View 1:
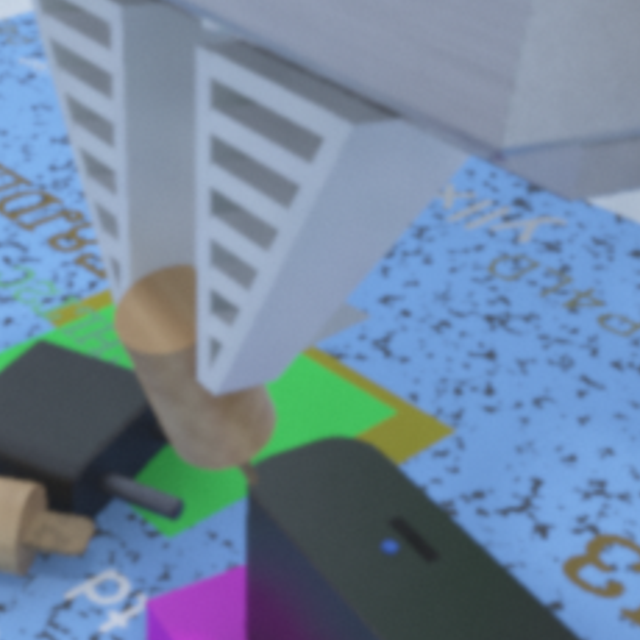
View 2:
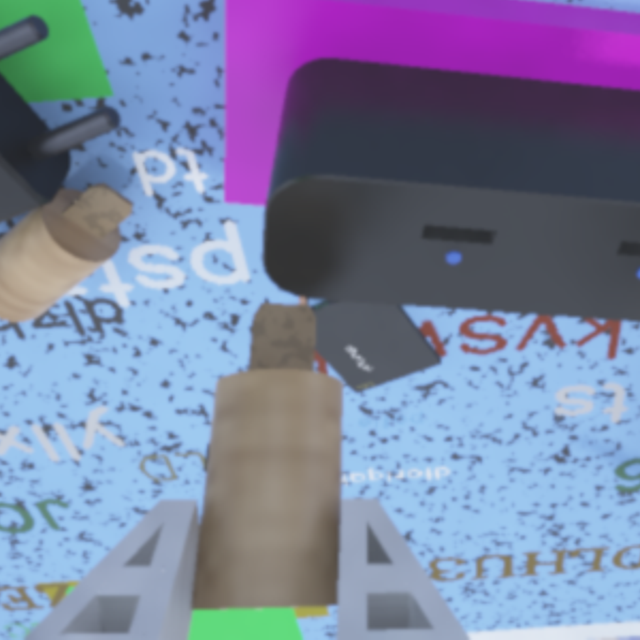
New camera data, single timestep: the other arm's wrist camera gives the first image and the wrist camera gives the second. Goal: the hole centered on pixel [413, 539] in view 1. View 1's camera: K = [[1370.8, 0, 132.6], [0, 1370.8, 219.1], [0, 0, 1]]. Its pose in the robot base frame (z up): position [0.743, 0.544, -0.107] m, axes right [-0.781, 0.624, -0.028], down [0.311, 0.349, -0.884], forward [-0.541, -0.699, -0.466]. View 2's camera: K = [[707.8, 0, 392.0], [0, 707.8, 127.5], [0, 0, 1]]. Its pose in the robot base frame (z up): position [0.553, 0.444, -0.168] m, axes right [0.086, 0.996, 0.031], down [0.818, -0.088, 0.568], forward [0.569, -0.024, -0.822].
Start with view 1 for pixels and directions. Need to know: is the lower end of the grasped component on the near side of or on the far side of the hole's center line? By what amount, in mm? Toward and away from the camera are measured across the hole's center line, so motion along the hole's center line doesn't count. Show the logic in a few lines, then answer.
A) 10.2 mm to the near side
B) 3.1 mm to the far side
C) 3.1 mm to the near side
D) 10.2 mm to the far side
View 1: tip at [244, 471], hole at [413, 539]
View 2: tip at [285, 304], hole at [459, 234]
Let g be the gap along the axis, d the offset away from view 1's camera, and s the offset to the right in view 1
s ≈ -24.8 mm
In view 1 it looks 6.6 mm out along the axis: 0.76 g + 0.65 d + 0.05 s = 6.6
In view 2 it looks 6.2 mm out along the axis: 0.69 g - 0.57 d - 0.44 s = 6.2
Solving: g = 1.6 mm, d = 10.2 mm
Answer: D
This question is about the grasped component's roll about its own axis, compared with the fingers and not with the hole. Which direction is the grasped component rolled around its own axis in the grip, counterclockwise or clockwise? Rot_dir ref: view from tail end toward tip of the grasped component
Clockwise
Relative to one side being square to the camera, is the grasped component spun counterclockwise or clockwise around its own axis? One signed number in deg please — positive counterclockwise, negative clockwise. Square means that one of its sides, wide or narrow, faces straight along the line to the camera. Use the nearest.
10
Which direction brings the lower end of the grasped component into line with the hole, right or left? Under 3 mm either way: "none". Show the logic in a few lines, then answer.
Tip at [244, 471], hole at [413, 539]
Gap along the axis ≈ 1.6 mm
Pushed straight in, it lands at [244, 479]
Its miss has a component of 172.2 px left
Scale that way ≈ 6.94 px/mm
Offset = 172.2 / 6.94 = 24.8 mm
Answer: Right
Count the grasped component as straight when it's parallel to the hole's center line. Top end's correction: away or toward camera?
away
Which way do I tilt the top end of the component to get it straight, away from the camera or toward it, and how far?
Away from the camera, 15 degrees
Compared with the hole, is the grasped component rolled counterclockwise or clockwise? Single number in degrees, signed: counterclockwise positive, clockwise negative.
-3
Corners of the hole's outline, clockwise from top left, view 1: [385, 521], [400, 515], [443, 557], [428, 563]
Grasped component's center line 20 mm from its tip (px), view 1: [204, 384]
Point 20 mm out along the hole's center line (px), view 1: [424, 423]
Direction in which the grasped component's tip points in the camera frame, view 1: [0.33, 0.72, 0.61]
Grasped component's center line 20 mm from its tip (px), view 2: [275, 457]
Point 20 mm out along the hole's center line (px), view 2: [478, 357]
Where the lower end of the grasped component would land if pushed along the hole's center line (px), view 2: [286, 296]
